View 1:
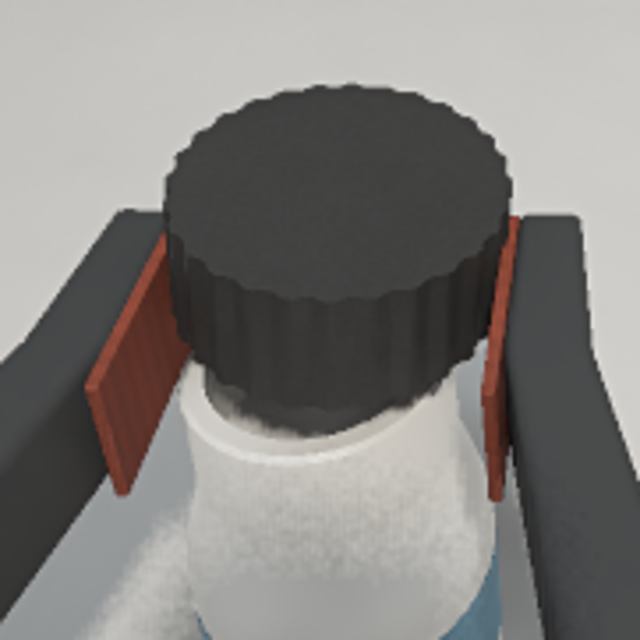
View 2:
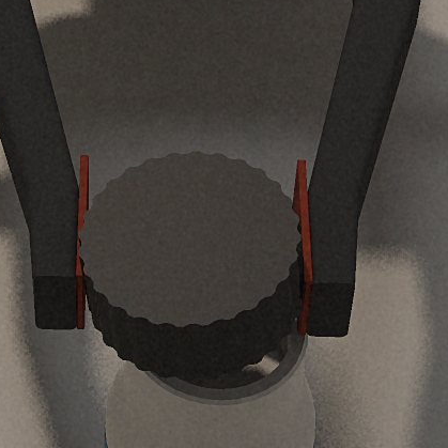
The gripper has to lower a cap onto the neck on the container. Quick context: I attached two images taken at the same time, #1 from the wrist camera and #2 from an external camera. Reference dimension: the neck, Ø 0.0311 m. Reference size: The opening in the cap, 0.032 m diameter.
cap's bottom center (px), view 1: (342, 283)
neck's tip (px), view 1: (316, 353)
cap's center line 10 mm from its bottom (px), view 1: (342, 214)
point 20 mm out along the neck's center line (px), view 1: (294, 216)
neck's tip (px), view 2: (217, 325)
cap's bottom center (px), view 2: (195, 290)
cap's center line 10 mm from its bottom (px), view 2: (190, 253)
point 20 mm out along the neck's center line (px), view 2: (222, 255)
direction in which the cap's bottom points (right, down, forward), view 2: [0.14, 0.69, 0.71]
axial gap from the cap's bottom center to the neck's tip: 10.4 mm
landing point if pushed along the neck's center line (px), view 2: (193, 326)
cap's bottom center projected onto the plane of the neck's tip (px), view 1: (352, 352)
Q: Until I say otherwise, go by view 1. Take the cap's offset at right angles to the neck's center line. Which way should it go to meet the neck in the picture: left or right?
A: Left
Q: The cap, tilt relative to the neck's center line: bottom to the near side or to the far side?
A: far side
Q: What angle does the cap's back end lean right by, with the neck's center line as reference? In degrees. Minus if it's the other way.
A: 6
